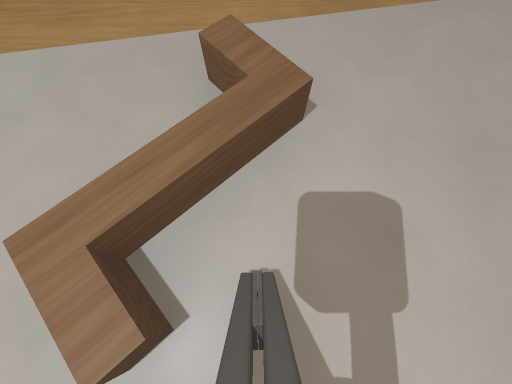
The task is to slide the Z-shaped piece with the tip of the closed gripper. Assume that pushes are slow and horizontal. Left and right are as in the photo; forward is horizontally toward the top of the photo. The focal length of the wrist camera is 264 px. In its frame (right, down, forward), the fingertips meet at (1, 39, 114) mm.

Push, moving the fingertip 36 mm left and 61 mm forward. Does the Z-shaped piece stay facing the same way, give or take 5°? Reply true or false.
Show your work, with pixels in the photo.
The push goes from (257, 282) to (188, 160).
In the photo, it goes mostly up.
The center of mass is at (187, 166). Projected to the push's height, it's at (191, 174).
The push's line passes through the center of mass.
Pushing up, through the center of mass, slides it with almost no turn.
Answer: true
